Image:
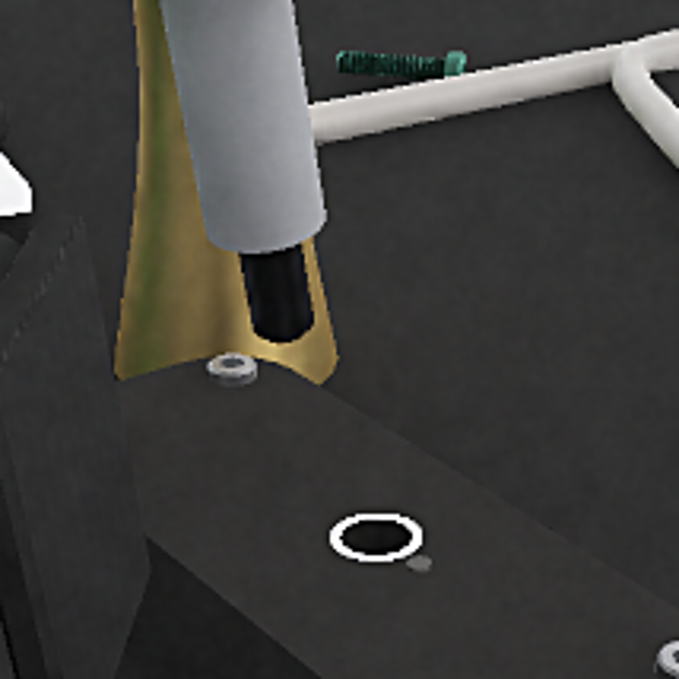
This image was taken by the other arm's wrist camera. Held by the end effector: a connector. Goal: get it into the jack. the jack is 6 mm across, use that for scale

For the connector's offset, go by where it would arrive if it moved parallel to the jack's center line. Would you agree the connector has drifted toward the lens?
No
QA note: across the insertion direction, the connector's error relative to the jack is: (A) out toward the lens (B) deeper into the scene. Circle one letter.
B
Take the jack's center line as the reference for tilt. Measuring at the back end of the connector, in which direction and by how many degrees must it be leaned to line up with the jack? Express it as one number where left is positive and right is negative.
-7°
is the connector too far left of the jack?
yes
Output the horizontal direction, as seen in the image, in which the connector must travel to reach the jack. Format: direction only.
right
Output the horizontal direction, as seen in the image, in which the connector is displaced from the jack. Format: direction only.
left
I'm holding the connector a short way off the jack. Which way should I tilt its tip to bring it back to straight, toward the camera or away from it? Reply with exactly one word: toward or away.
toward
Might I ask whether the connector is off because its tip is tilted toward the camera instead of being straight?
No
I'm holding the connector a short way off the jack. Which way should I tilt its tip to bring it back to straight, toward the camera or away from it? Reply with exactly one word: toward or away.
toward
